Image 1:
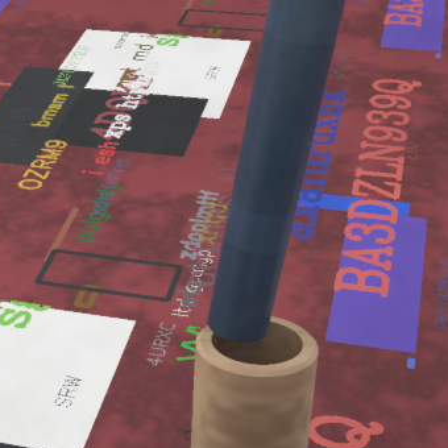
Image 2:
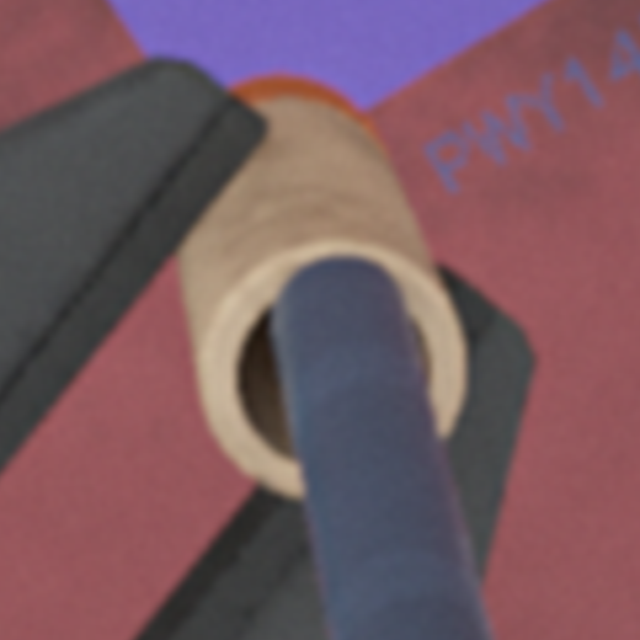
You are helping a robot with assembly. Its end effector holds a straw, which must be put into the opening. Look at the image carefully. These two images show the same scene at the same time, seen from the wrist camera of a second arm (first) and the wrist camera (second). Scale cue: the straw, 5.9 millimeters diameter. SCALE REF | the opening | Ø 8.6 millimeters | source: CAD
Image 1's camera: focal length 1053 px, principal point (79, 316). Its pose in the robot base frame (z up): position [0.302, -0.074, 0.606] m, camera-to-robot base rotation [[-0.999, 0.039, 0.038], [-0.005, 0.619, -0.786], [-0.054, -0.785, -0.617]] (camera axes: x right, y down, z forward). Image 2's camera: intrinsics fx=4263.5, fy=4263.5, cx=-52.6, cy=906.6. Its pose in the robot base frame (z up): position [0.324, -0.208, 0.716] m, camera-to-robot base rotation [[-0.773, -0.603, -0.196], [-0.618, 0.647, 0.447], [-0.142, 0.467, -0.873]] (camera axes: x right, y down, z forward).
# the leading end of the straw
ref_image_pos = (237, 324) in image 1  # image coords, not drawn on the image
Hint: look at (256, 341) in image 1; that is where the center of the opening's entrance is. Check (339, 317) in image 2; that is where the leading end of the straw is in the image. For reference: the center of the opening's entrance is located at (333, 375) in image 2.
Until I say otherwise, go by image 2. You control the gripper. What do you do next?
Swing the straw's back end 8° toward the viewer, pivoting on its tip. Move the straw 1.0 mm to the left and 2.6 mm away from the viewer. Then push it straight in.
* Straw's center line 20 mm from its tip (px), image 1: (278, 134)
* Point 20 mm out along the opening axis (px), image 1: (272, 139)
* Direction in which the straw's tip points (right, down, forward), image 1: [-0.09, 0.82, 0.57]
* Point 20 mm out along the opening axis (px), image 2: (372, 508)
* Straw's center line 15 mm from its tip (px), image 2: (372, 463)
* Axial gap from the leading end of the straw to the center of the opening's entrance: 0.6 mm
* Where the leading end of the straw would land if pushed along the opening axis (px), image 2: (338, 313)
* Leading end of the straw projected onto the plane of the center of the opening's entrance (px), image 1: (236, 329)
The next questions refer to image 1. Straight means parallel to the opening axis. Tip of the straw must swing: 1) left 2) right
2
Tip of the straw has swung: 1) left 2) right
1
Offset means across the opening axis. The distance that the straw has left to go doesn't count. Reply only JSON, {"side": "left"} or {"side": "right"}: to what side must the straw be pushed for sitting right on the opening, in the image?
{"side": "right"}
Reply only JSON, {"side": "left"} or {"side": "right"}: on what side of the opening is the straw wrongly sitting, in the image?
{"side": "left"}
